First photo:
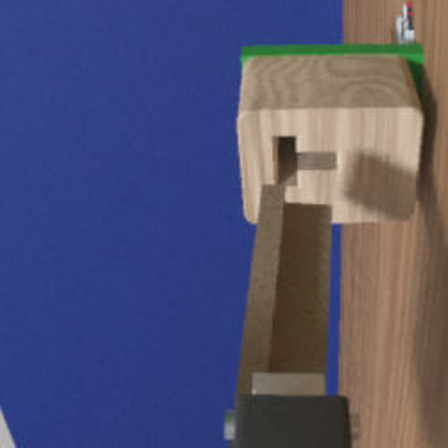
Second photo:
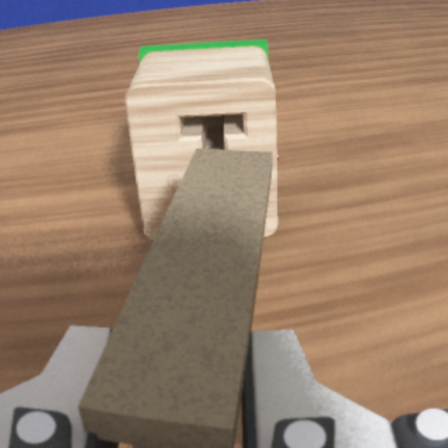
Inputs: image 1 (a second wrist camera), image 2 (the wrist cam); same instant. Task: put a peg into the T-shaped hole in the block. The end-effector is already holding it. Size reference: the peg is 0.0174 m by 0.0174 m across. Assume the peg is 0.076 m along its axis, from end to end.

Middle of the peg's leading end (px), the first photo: [296, 211]
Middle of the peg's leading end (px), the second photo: [233, 184]
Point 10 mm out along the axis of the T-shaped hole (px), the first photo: [308, 184]
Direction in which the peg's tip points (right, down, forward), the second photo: [0.13, -0.34, 0.93]
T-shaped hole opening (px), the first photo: [307, 163]
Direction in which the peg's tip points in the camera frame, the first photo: [0.07, -0.72, 0.69]
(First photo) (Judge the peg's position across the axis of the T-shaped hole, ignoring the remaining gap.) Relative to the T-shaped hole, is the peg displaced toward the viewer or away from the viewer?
Toward the viewer
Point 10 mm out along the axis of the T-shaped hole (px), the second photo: [212, 162]
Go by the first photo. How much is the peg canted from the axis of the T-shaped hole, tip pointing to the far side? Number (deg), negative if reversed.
-7
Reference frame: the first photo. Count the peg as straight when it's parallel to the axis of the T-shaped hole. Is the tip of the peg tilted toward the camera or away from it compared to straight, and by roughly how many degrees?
Toward the camera, 7°
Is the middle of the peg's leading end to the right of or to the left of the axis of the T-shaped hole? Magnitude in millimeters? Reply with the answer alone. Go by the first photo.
Left, 3.1 mm
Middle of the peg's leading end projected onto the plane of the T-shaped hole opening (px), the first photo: [295, 147]
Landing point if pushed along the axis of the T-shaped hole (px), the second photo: [232, 134]
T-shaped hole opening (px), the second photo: [213, 146]
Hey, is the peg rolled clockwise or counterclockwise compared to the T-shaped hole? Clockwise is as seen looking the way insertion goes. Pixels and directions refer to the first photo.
Clockwise
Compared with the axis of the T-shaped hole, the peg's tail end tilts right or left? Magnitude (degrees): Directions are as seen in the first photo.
Left, 4 degrees
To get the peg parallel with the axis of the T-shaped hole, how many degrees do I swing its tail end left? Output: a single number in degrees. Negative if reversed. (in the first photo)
-4
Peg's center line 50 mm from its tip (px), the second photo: [196, 326]
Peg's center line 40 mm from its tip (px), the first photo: [286, 348]
